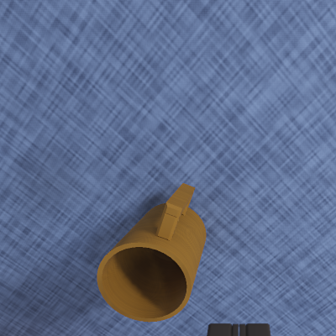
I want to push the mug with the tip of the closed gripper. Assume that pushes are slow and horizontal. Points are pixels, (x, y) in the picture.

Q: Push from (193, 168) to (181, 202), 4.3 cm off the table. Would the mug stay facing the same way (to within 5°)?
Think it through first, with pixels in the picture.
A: In the picture, it goes mostly down.
The center of mass is at (165, 246).
The push's line passes through the center of mass.
Pushing down, through the center of mass, slides it with almost no turn.
Answer: Yes
